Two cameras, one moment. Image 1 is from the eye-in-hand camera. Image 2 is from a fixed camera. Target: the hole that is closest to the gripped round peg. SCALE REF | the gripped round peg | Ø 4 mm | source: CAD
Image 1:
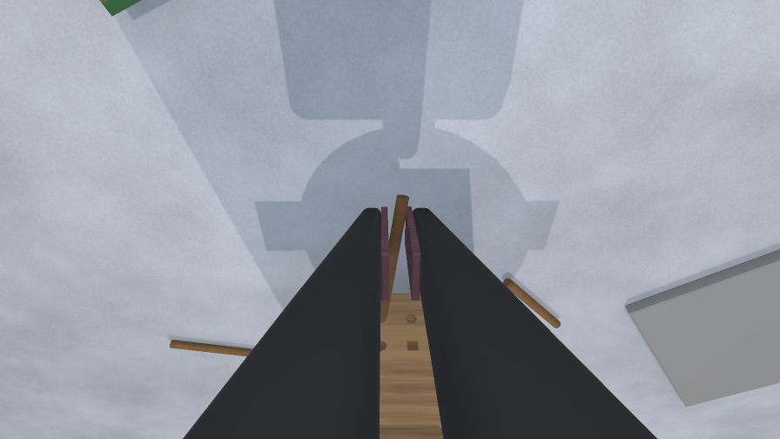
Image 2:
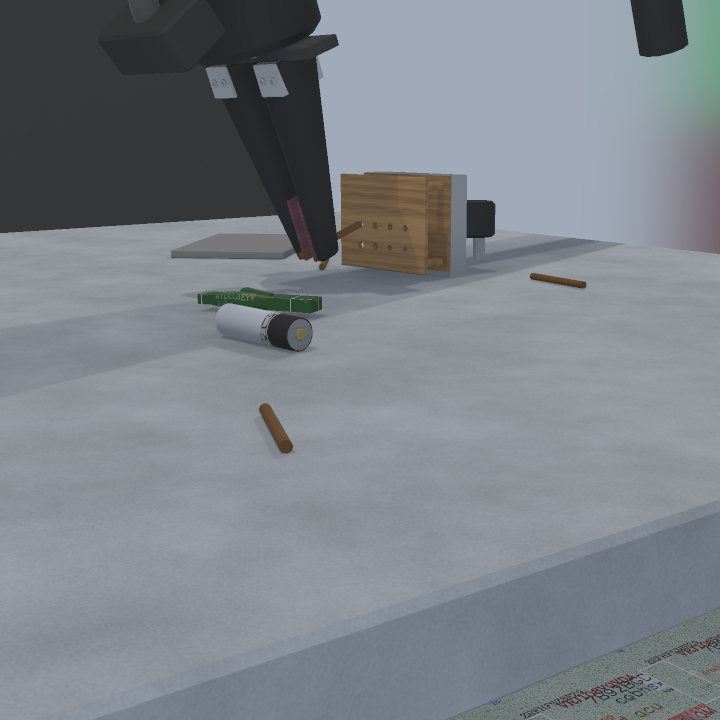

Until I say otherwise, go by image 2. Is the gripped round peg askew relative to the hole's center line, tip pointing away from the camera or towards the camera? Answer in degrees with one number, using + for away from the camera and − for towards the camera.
-12
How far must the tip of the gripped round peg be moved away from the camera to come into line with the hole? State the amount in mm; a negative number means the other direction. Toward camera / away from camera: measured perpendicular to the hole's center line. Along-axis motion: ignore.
0.2
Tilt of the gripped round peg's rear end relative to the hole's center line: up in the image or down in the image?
down
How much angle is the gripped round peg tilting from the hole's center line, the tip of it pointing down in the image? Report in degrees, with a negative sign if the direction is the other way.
-20
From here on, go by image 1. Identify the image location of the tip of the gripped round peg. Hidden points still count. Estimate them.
[381, 314]
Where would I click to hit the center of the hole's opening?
[381, 345]
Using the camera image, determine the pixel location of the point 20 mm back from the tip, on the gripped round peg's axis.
[391, 263]
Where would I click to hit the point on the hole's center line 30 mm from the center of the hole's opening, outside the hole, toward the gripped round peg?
[381, 297]
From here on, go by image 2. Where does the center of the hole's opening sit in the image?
[389, 227]
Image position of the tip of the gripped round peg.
[359, 224]
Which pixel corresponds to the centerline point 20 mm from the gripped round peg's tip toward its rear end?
[332, 238]
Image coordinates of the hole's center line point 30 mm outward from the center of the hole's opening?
[353, 230]
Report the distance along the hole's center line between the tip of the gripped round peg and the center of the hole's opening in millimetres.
24.8 mm
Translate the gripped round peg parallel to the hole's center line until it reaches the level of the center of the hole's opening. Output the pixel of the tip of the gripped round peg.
[389, 221]
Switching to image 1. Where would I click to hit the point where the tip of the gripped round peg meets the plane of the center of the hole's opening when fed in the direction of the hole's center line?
[381, 353]
